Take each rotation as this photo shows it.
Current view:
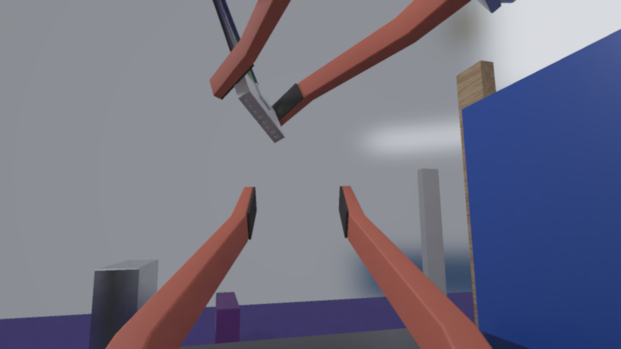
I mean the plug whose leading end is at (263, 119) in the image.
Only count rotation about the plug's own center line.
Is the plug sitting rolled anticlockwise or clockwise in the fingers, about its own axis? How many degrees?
Clockwise, 18°
